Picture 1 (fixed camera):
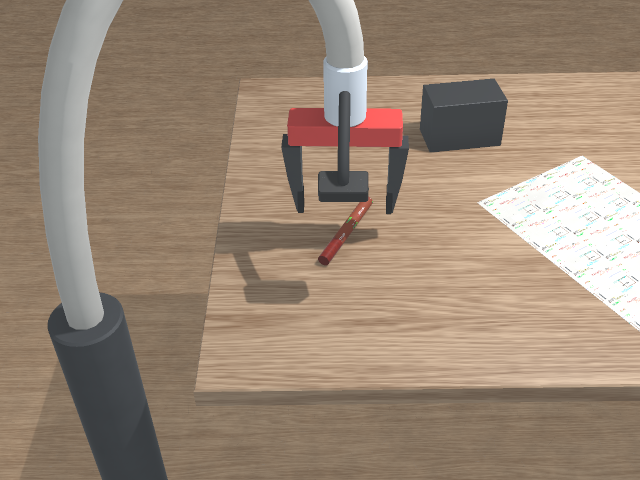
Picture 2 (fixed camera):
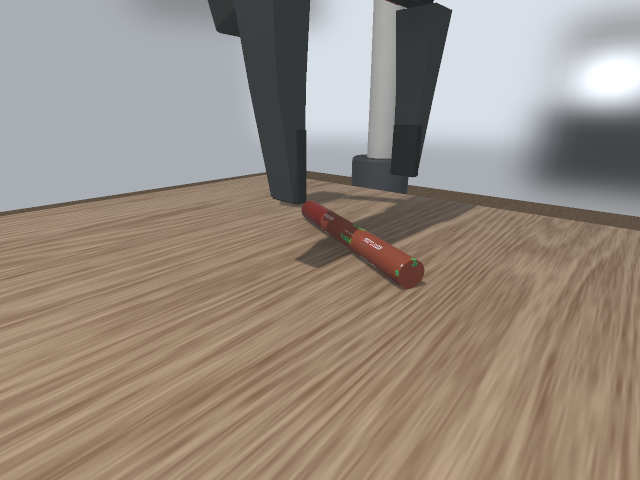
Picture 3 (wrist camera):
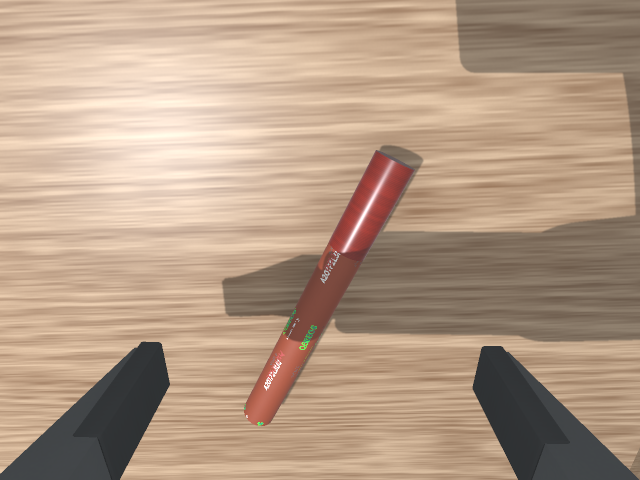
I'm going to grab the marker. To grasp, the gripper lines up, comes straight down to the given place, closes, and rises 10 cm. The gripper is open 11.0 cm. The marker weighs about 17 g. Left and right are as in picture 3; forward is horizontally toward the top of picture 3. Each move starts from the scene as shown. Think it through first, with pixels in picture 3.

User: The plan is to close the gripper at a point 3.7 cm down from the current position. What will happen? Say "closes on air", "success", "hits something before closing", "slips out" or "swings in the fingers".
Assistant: Open fingertips: (200, 305) and (443, 308)
Their height above the table: 0.4 cm
Way in: clear.
The fingers overlap it by 1.2 cm from their tips.
Width at the pads: 2.4 cm
Once gripped, the pads press on it head-on.
Weight: about 17 g
Center of mass: (316, 305), 0.4 cm horizontally from the middle of where it's gripped
The pads can hold that.
Answer: success

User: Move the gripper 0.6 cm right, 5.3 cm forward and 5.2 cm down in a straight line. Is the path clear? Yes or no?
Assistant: Path of the gripper's tip: (320, 365) to (336, 183)
Height above the table: 4.1 cm to -1.1 cm
After 6.0 cm, a finger hits the table at (486, 195).
Answer: No

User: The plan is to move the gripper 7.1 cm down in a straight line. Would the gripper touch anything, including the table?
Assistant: Path of the gripper's tip: (320, 365) to (321, 271)
Height above the table: 4.1 cm to -3.0 cm
After 4.2 cm, a finger hits the table at (458, 286).
Answer: Yes

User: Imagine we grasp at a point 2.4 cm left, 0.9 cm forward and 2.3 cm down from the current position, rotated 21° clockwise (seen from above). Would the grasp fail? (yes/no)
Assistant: Open fingertips: (125, 261) and (383, 348)
Their height above the table: 1.8 cm
Way in: clear.
Between the pads: nothing. They close 0.2 cm short of it.
Answer: yes

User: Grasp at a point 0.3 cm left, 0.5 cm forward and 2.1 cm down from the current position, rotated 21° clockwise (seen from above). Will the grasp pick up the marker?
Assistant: Open fingertips: (179, 274) and (433, 360)
Their height above the table: 2.0 cm
Way in: clear.
Between the pads: nothing. They close 0.4 cm short of it.
Answer: No.
